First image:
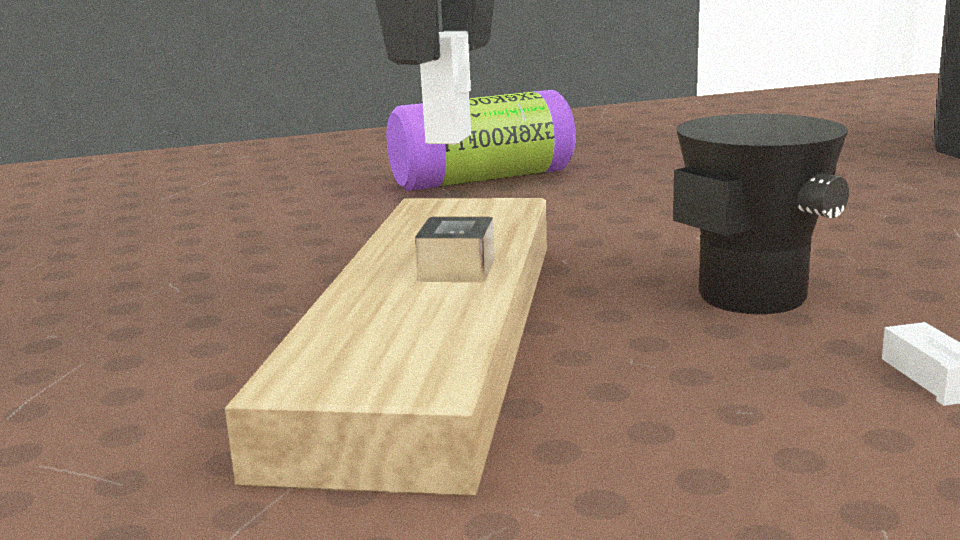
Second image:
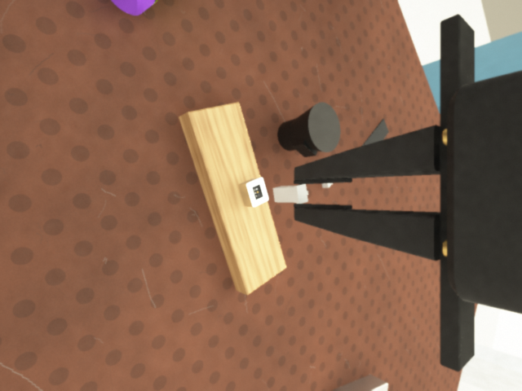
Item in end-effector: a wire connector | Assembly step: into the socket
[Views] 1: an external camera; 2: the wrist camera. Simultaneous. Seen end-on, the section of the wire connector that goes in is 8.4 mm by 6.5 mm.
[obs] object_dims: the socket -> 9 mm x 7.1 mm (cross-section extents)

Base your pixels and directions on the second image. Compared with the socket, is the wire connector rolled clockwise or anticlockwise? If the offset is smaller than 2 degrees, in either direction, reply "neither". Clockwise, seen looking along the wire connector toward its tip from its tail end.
clockwise

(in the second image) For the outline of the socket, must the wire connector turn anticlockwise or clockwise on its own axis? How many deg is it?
anticlockwise, 9 degrees

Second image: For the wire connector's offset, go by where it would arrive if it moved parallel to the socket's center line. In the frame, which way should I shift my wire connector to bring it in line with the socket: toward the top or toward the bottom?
top

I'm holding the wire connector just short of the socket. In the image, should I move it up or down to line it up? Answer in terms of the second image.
up

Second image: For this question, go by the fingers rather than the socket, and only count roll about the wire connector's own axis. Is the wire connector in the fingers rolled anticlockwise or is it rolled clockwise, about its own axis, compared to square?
anticlockwise
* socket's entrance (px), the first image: (455, 227)
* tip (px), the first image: (448, 139)
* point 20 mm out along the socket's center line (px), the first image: (450, 130)
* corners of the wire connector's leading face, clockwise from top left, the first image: (425, 144), (440, 135), (471, 135), (457, 144)
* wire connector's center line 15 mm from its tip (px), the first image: (443, 62)
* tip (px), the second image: (277, 194)
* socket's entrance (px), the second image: (257, 192)
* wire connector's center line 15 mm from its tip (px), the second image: (295, 193)
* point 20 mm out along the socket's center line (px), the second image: (278, 191)
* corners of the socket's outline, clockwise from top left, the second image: (251, 187), (259, 183), (263, 196), (255, 200)
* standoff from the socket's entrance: 18 mm
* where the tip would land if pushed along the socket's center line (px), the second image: (258, 194)
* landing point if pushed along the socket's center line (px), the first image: (453, 229)
